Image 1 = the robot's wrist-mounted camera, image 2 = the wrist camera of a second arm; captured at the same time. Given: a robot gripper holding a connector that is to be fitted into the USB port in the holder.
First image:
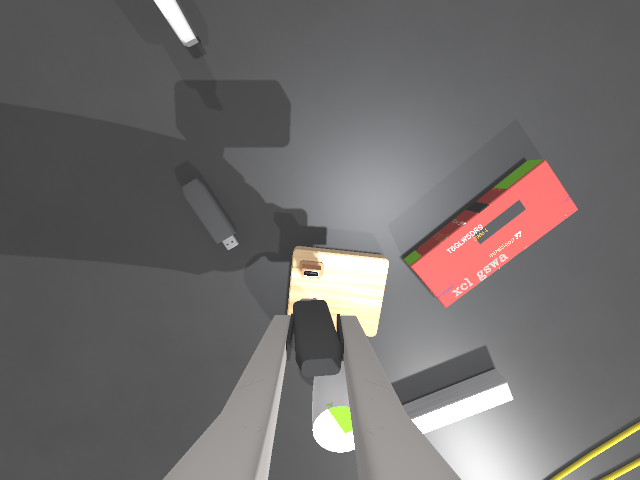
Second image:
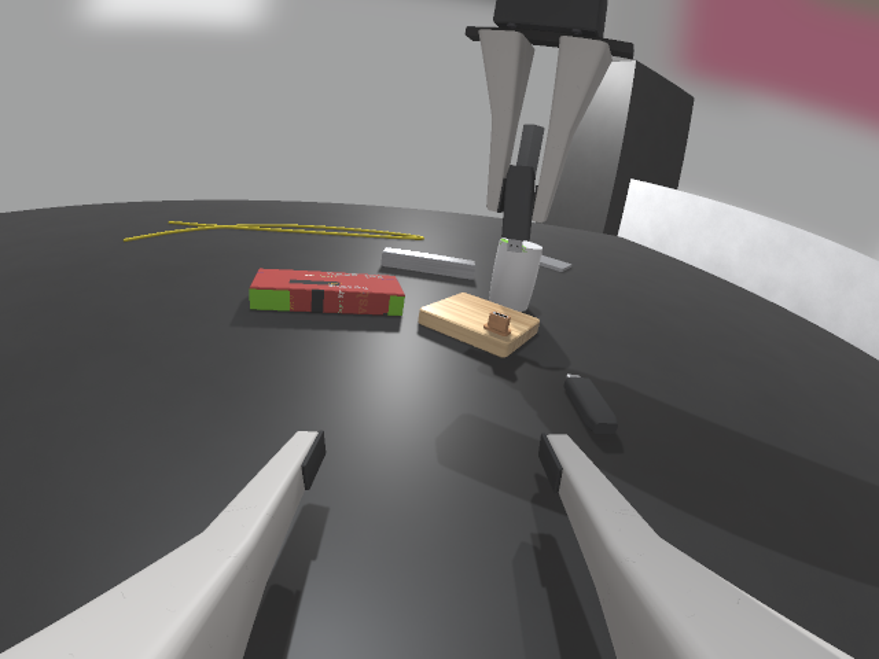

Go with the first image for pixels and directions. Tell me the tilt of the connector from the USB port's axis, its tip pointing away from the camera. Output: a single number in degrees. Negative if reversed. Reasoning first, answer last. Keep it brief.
If it were straight, the connector would be seen about 26° from end-on
It's seen about 26° from end-on
Its tail end leans 26 - 26 = 0°
=> 0

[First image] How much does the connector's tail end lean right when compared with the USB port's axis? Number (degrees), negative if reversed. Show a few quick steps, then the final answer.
Tip at (308, 300)
30 mm back along its center line: (315, 337)
If it were straight, that would be at (306, 337)
The difference has a component of 9.4 px right
At about 2.77 px/mm, that's 9.4 / 2.77 = 3.4 mm
Its tail end leans asin(3.4 / 30) = 7° that way, so its tip points left
=> 7

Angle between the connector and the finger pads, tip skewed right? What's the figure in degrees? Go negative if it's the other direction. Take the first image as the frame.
-7
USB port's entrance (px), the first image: (311, 273)
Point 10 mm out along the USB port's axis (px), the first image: (310, 279)
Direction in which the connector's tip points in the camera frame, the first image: [-0.12, -0.23, 0.97]
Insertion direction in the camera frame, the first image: [-0.01, -0.23, 0.97]
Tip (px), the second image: (514, 251)
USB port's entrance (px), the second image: (500, 314)
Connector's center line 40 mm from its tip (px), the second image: (520, 177)
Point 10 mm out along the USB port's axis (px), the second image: (504, 298)
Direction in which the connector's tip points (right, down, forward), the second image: [-0.05, 0.94, 0.35]
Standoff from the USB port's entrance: 37.3 mm
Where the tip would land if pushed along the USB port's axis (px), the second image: (500, 315)
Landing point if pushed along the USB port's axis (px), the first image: (310, 272)

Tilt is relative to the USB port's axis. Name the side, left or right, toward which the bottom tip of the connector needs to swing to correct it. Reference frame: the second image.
left
